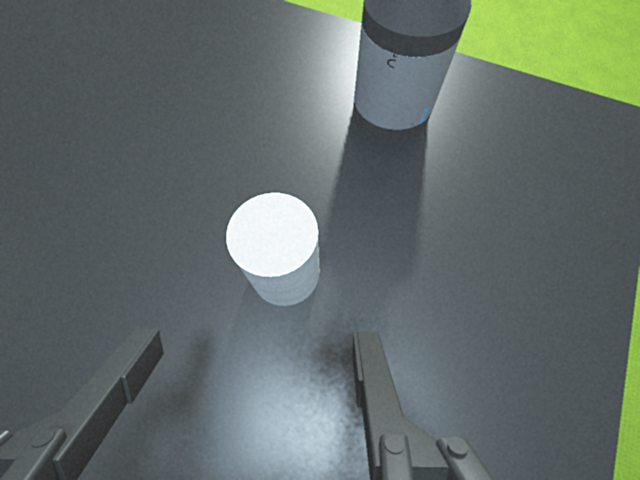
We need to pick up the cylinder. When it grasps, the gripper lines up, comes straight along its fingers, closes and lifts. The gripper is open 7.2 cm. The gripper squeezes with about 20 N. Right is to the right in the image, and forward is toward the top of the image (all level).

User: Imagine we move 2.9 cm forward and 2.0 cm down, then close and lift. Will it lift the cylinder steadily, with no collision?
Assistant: No.

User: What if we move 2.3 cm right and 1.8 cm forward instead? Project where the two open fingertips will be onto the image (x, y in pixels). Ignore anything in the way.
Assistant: (227, 295) and (409, 297)

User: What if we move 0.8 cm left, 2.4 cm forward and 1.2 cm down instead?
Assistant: (165, 286) and (330, 288)

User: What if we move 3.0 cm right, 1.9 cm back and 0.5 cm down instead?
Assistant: (240, 394) and (436, 397)

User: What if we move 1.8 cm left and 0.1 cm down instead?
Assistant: (115, 341) and (303, 344)

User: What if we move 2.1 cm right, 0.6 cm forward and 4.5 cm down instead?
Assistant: (244, 339) and (388, 341)

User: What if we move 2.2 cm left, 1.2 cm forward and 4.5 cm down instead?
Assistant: (161, 328) and (302, 330)

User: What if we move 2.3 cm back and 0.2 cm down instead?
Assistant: (153, 408) and (354, 411)
